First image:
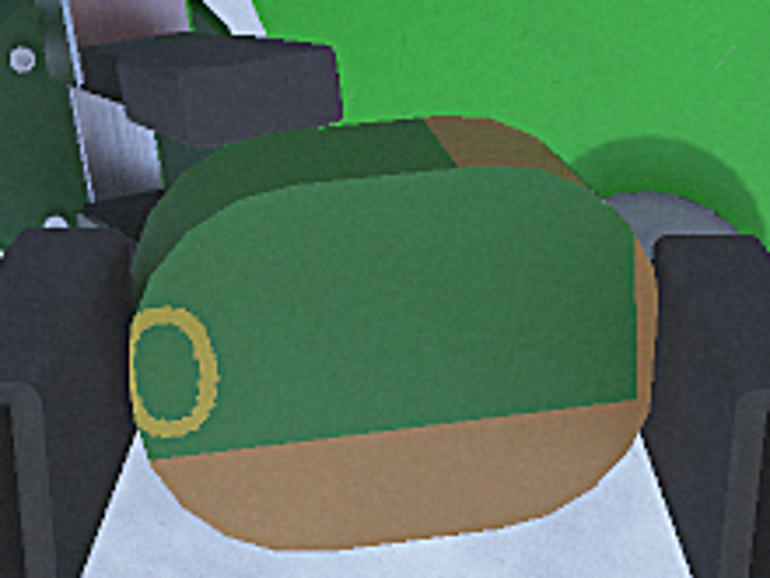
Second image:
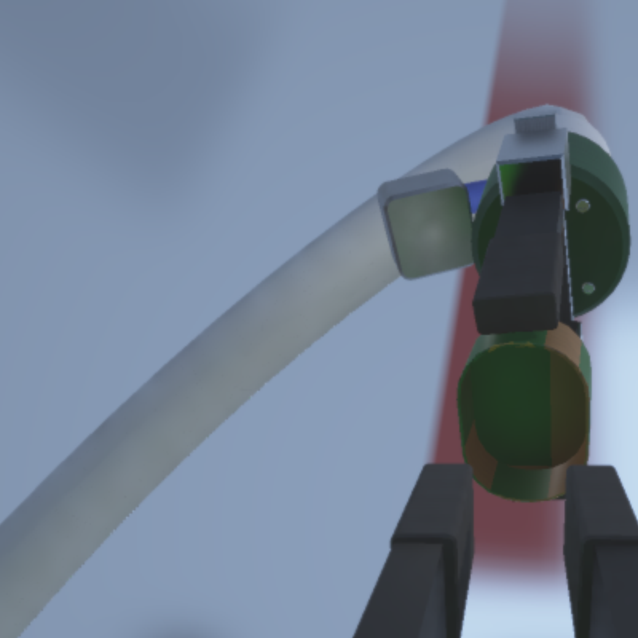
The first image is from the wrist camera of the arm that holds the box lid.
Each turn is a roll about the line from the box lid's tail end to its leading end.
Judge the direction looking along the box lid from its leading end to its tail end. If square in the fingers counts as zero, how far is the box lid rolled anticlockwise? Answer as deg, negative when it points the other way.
-4
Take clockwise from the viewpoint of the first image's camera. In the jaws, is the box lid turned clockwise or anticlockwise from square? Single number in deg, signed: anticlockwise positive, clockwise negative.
4
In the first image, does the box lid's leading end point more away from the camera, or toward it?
Away
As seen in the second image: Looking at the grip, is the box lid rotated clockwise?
Yes
